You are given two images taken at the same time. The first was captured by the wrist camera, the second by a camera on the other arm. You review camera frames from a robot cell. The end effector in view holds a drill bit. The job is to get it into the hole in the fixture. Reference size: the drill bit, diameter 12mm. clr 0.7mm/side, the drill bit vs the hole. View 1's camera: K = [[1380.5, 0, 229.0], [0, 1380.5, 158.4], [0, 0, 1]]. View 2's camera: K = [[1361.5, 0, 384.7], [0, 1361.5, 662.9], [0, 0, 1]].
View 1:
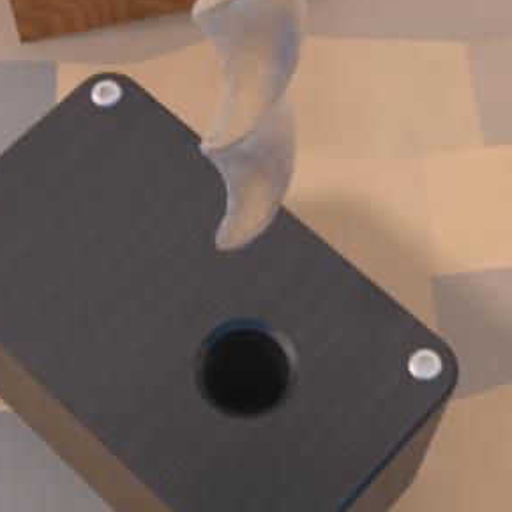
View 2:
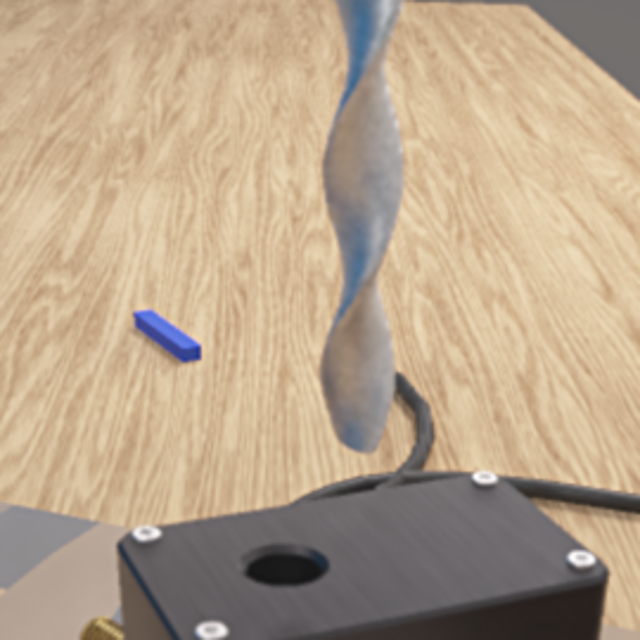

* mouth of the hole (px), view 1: (246, 367)
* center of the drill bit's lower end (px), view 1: (247, 220)
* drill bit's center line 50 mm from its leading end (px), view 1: (249, 26)
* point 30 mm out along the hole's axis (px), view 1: (246, 295)
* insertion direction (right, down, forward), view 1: [0.01, 0.45, 0.89]
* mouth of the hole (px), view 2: (284, 564)
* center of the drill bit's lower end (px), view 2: (355, 440)
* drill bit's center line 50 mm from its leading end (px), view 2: (364, 109)
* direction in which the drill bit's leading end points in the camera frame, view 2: [-0.04, 0.84, 0.54]
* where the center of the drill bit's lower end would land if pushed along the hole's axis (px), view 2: (351, 581)
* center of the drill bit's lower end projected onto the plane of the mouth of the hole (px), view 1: (247, 288)

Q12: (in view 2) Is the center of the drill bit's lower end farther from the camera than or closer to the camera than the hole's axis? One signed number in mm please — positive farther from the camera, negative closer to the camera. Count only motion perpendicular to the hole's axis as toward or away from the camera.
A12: -5.4

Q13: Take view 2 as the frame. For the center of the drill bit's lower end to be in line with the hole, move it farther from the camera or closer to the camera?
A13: farther

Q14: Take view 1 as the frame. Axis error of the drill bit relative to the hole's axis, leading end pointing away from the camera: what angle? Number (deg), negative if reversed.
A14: 0

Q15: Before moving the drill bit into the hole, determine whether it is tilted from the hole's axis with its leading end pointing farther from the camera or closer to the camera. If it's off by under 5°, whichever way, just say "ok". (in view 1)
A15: ok
